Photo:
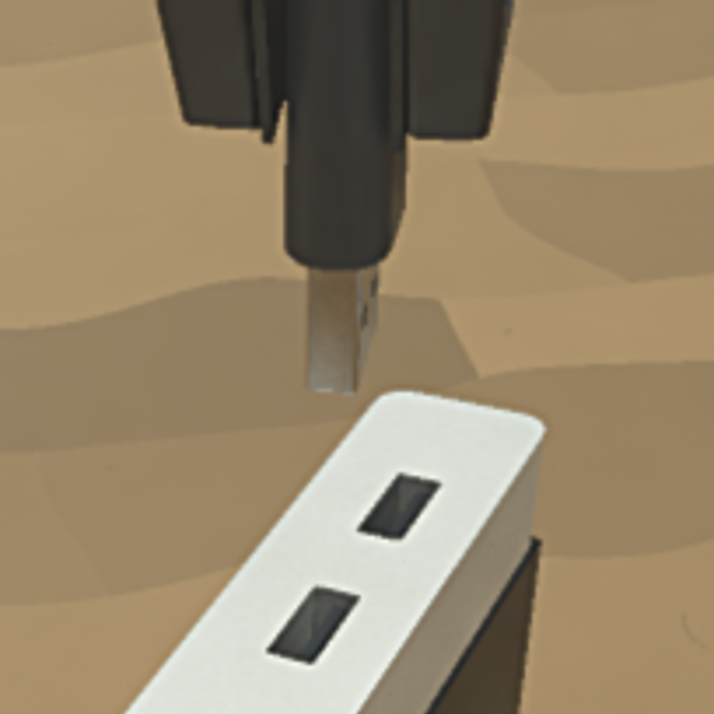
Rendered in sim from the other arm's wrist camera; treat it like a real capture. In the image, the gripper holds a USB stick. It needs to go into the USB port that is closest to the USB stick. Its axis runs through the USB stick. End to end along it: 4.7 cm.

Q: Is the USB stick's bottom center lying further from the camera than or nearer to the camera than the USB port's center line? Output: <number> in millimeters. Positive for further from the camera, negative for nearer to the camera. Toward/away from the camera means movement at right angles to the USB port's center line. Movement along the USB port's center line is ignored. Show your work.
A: Bottom at (342,358), USB port at (313,624)
Gap along the axis ≈ 26.0 mm
Pushed straight in, it lands at (330,599)
Its miss has a component of 24.8 px further from the camera
Scale that way ≈ 5.93 px/mm
Offset = 24.8 / 5.93 = 4.2 mm
=> 4.2

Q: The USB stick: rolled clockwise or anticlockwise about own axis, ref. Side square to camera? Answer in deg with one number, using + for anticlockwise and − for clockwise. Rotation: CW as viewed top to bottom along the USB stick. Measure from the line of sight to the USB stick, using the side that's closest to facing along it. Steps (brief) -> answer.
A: Across its bottom, its midline runs from (317,357) to (367,360)
Square to the camera, that would run from (316,359) to (367,358)
So it's rolled about 9° clockwise
=> -9

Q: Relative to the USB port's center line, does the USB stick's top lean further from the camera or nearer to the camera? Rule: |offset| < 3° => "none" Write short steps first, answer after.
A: If it were straight, the USB stick would be seen about 62° from end-on
It's seen about 60° from end-on
Its top leans 62 - 60 = 2° nearer to the camera, so its bottom points further from the camera
=> none

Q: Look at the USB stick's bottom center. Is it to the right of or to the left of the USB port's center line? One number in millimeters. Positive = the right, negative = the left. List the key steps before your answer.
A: Bottom at (342,358), USB port at (313,624)
Gap along the axis ≈ 26.0 mm
Pushed straight in, it lands at (330,599)
Its miss has a component of 14.9 px to the right
Scale that way ≈ 10.4 px/mm
Offset = 14.9 / 10.4 = 1.4 mm
=> 1.4

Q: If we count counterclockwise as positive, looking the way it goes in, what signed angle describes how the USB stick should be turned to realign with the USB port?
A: -13°

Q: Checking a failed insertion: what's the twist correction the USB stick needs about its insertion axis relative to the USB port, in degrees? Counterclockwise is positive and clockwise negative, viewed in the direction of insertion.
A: -13°

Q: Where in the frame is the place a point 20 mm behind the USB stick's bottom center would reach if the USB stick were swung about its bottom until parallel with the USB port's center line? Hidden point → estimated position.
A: (353,139)
